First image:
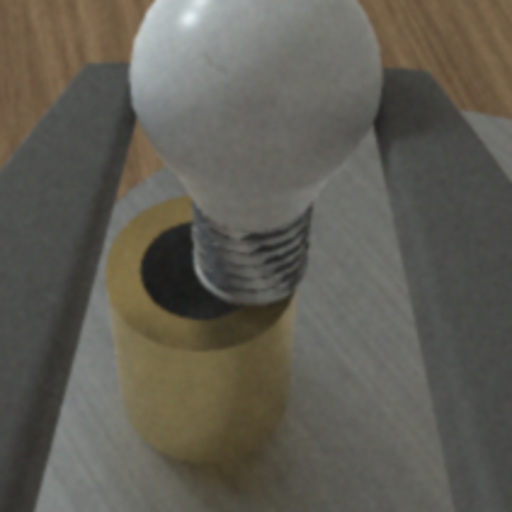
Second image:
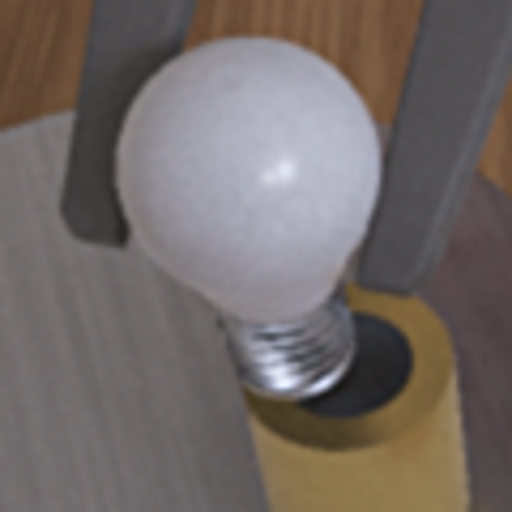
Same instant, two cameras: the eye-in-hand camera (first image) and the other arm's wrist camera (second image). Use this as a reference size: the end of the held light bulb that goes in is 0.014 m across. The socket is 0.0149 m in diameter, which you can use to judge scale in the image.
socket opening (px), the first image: [201, 268]
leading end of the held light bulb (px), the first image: [250, 262]
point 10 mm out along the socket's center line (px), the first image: [199, 216]
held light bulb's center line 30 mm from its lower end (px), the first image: [254, 76]
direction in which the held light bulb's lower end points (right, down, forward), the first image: [0.03, 0.72, 0.69]
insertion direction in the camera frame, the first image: [0.04, 0.70, 0.72]
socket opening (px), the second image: [346, 364]
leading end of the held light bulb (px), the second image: [292, 350]
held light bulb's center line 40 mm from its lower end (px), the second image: [232, 97]
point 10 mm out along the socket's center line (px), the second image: [336, 305]
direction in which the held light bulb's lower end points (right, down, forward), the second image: [0.07, 0.63, 0.77]
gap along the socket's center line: 1 mm
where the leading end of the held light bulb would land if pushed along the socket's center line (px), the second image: [294, 357]
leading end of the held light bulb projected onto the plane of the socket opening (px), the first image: [250, 268]
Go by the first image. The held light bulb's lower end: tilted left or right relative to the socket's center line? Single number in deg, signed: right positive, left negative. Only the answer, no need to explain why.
0
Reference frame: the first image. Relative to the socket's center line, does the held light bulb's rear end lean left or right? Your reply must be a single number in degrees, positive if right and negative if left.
0
